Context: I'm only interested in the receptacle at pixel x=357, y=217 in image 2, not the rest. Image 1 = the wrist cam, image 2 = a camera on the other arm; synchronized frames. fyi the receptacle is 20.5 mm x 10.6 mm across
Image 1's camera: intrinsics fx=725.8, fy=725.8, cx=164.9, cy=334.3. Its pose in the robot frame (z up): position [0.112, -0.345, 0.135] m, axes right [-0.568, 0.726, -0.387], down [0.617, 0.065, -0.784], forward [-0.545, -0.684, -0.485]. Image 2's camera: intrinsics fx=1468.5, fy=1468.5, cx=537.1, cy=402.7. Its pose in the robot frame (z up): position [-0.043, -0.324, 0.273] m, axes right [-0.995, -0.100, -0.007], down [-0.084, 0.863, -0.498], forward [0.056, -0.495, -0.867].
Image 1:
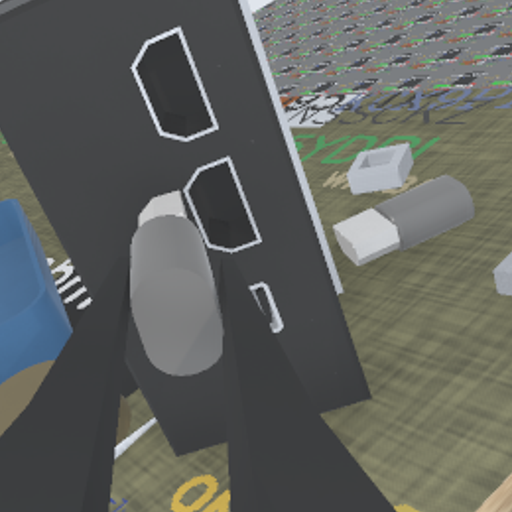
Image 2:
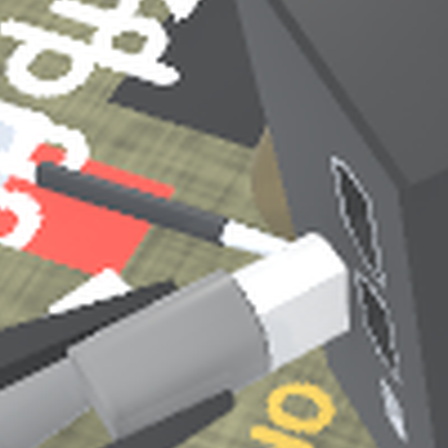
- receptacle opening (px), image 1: (172,90)
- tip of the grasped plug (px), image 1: (169,236)
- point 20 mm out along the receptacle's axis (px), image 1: (171,117)
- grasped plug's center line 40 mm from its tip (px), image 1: (177,315)
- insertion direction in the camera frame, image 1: [0.02, -0.53, 0.85]
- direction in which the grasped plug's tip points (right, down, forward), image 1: [-0.03, -0.48, 0.88]
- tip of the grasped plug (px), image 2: (332,276)
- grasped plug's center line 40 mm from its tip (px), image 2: (114,391)
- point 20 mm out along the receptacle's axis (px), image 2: (232,276)
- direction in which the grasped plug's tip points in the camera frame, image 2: [0.82, -0.48, 0.32]
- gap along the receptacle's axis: 1.8 mm
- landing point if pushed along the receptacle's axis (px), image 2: (342,272)
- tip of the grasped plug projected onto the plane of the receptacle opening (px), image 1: (169,233)

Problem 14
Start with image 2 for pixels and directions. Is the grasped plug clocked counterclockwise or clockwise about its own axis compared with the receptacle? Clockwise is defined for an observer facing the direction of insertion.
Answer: clockwise

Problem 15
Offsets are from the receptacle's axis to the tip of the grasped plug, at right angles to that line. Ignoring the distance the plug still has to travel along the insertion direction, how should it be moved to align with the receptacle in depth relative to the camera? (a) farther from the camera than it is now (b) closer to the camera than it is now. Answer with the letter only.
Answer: b

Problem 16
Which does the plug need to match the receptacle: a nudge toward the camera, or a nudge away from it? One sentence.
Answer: It needs a nudge toward the camera.

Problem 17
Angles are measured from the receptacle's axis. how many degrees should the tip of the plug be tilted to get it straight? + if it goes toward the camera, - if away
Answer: +4°

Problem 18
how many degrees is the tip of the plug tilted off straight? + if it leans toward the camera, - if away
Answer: -4°
